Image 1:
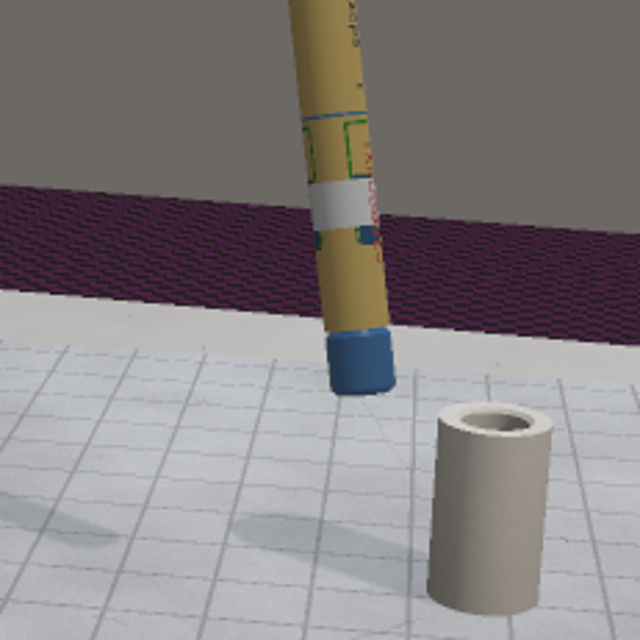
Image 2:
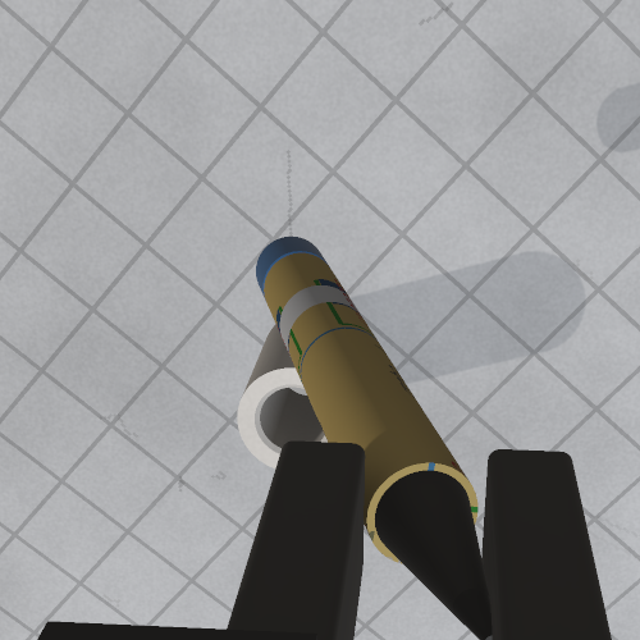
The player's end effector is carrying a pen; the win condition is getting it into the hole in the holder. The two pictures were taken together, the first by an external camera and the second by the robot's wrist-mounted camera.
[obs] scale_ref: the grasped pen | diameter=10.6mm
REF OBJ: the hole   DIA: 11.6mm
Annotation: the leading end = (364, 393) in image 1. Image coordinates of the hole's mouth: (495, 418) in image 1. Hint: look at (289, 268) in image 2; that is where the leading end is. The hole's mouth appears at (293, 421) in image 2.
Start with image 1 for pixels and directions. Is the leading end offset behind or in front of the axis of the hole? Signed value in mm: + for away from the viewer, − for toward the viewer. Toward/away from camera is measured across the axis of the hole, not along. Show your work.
Image 1: leading end at (364, 393), hole at (495, 418)
Image 2: leading end at (289, 268), hole at (293, 421)
Let g be the gap along the axis, d the offset away from image 1's camera, and s the offset to the right in image 1
s ≈ -21.7 mm
In image 1 it looks 2.2 mm out along the axis: 0.96 g + 0.29 d + 0.01 s = 2.2
In image 2 it looks -7.2 mm across the axis (right is positive): 0.9 d - 0.44 s = -7.2
Solving: g = 8.1 mm, d = -18.6 mm
So: -18.6
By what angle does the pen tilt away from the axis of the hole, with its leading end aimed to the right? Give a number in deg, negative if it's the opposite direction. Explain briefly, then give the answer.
Leading end at (364, 393)
50 mm back along its center line: (330, 83)
If it were straight, that would be at (382, 83)
The difference has a component of 55.2 px to the left
At about 6.36 px/mm, that's 55.2 / 6.36 = 8.7 mm
Its rear end leans asin(8.7 / 50) = 10° that way, so its leading end points to the right
So: 10
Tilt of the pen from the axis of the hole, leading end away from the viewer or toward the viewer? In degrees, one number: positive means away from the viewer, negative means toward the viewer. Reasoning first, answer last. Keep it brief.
If it were straight, the pen would be seen about 73° from end-on
It's seen about 85° from end-on
Its rear end leans 85 - 73 = 12° away from the viewer, so its leading end points toward the viewer
So: -12
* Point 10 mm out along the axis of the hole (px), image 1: (499, 361)
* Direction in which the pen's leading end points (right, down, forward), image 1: [0.11, 0.99, 0.01]
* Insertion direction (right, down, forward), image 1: [-0.03, 0.97, 0.23]
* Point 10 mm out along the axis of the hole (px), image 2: (286, 445)
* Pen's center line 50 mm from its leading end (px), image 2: (352, 385)
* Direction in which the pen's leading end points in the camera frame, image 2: [-0.21, -0.41, 0.89]
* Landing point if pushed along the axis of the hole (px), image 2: (295, 254)
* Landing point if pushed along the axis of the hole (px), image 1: (361, 442)
